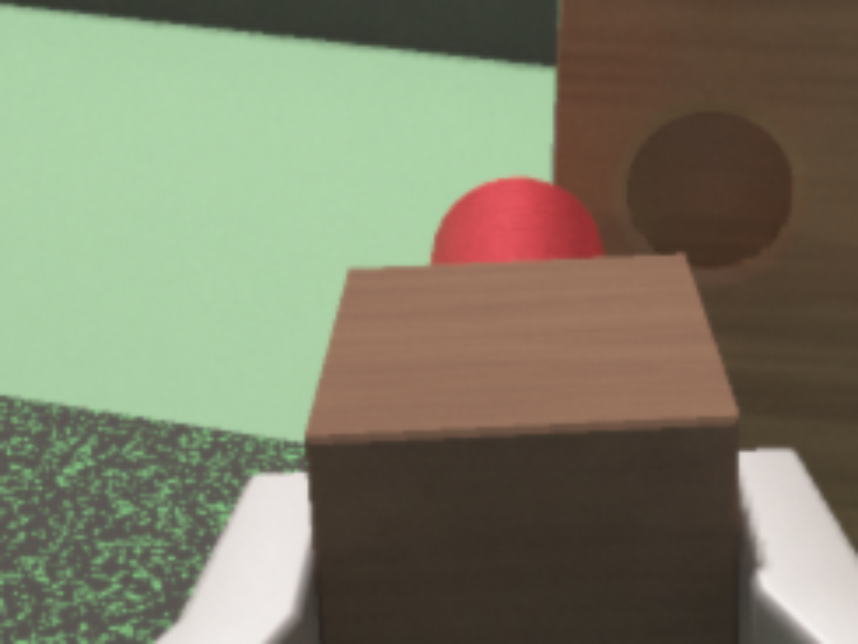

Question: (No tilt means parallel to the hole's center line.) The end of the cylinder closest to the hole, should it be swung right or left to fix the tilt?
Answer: It should be swung right.
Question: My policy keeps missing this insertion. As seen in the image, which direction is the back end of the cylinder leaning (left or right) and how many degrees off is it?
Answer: Right, 6 degrees
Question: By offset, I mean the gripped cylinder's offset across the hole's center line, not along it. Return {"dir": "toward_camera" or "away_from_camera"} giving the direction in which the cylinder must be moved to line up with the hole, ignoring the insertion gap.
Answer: {"dir": "toward_camera"}
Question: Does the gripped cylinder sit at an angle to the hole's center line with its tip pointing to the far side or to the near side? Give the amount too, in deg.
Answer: Far side, 1 degree
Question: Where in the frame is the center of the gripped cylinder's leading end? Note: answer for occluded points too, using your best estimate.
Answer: (517, 258)
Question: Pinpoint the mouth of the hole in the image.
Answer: (710, 194)
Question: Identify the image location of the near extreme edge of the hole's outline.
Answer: (716, 113)
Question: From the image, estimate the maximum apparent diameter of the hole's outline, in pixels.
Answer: 169 px
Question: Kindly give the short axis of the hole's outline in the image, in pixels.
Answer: 158 px
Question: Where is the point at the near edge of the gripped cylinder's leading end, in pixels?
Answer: (521, 177)
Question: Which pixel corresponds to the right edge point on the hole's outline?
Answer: (794, 199)
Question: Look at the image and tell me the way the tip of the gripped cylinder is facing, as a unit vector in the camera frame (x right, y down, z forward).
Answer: [-0.06, -0.25, 0.97]
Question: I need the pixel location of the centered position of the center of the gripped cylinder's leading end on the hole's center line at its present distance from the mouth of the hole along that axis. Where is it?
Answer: (715, 235)
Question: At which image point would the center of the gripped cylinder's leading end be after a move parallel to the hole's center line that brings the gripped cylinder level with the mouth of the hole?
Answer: (527, 215)
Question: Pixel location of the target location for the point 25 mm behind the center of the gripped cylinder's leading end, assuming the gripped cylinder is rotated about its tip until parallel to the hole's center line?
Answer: (499, 336)
